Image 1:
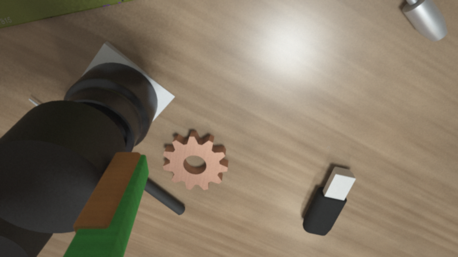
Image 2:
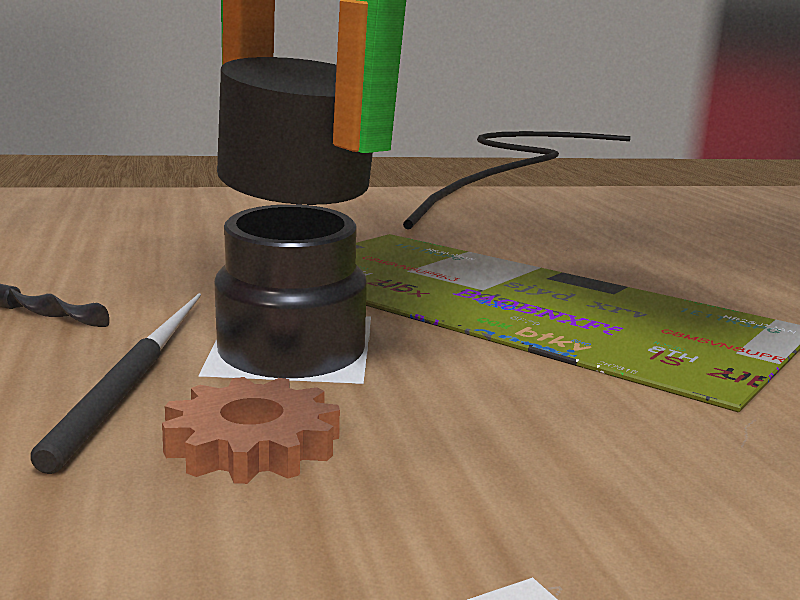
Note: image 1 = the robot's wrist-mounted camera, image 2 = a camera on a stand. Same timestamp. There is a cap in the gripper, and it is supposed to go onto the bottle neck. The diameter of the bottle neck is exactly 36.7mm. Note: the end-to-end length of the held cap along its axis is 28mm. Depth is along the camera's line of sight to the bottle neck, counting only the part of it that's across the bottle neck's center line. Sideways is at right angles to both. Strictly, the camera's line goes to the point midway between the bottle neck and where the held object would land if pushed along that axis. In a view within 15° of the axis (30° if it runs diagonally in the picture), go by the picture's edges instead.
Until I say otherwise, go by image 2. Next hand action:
Swing the cap's rear end 4° left and 4° farther from the camera, pivoting on its leading end. Move the cap 0.9 mm left and 4.3 mm closer to the camera. Then slide it straight on.
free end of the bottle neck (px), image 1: (93, 135)
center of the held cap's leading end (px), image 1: (74, 144)
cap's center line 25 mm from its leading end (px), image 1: (49, 184)
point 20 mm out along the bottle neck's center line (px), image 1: (74, 163)
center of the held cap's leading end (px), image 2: (293, 177)
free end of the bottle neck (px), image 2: (290, 222)
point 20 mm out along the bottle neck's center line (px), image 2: (290, 151)
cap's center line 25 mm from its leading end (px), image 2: (300, 88)
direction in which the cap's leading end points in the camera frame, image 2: [-0.13, 0.89, 0.44]
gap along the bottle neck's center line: 11.7 mm
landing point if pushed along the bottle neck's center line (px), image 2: (294, 217)
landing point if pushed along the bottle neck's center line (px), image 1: (85, 129)

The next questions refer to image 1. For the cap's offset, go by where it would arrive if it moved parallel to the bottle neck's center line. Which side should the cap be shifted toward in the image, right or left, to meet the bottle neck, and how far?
Right, 4.4 mm

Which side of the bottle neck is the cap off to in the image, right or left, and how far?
Left, 4.4 mm
